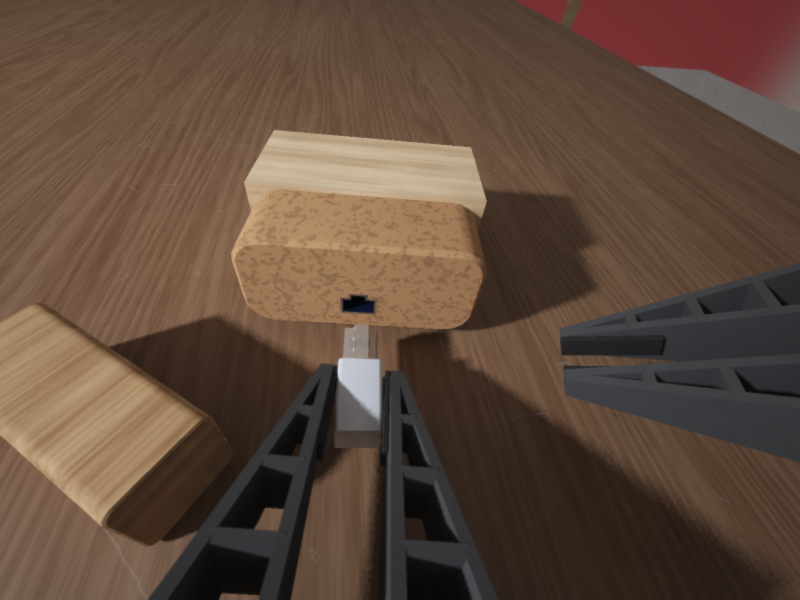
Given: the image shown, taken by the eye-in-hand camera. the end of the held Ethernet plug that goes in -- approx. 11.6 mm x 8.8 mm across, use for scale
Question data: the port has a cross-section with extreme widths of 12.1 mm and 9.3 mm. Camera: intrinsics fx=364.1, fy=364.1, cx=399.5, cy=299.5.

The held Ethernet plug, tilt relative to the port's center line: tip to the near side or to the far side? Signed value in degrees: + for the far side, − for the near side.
-1.1
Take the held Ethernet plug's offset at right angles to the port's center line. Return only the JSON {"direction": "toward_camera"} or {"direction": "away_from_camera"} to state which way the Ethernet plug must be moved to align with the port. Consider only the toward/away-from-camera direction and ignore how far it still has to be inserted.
{"direction": "toward_camera"}
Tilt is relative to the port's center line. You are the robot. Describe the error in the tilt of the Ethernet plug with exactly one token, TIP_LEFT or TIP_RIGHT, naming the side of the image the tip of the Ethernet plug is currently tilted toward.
TIP_LEFT
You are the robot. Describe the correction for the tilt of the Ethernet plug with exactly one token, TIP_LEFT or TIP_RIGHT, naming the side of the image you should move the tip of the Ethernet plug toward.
TIP_RIGHT
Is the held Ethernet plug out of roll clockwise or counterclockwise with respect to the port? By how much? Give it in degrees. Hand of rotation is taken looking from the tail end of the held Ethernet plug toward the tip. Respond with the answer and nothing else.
3.1° clockwise
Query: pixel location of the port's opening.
[358, 306]
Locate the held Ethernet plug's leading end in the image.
[360, 333]
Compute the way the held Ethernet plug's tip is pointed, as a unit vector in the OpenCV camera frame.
[-0.05, -0.75, 0.66]
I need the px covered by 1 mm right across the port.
2.6
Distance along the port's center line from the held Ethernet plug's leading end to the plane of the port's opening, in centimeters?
1.1 cm
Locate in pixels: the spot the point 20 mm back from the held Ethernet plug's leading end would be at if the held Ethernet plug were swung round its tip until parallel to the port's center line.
[355, 381]
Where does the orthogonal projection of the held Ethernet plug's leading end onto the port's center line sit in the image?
[355, 329]
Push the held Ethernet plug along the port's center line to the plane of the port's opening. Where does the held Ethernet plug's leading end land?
[362, 310]
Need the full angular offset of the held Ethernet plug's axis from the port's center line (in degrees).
3.3
